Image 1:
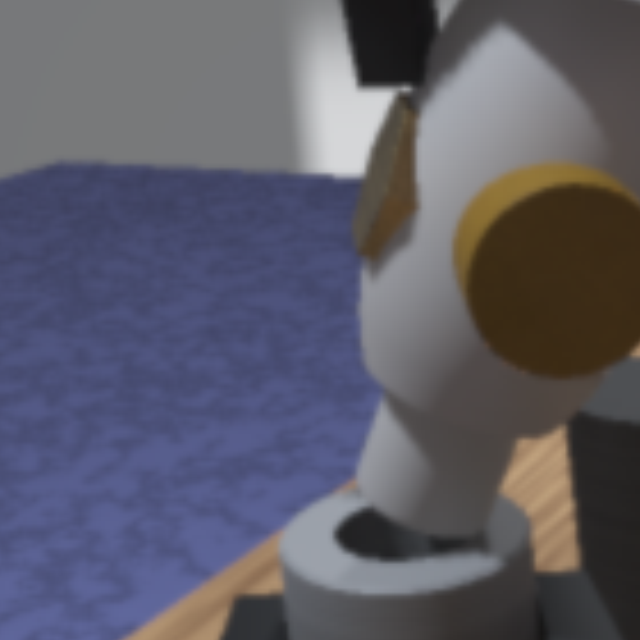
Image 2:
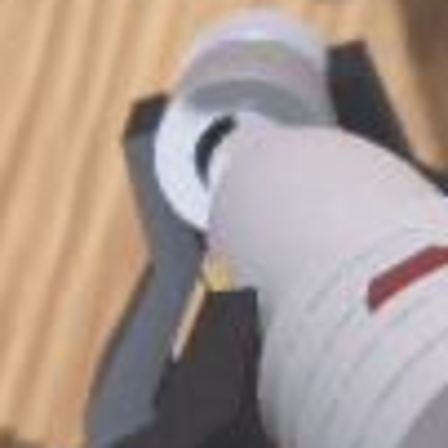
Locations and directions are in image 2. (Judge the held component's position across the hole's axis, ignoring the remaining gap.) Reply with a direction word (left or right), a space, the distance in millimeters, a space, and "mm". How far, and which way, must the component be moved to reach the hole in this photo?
left 1.4 mm

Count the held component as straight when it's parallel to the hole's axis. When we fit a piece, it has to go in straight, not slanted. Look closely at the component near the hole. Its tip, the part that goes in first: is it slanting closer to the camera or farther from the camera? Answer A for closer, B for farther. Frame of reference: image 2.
B

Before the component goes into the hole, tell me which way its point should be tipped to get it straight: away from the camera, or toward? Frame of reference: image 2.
Toward

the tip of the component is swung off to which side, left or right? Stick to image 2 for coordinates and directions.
left

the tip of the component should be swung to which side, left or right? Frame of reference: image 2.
right
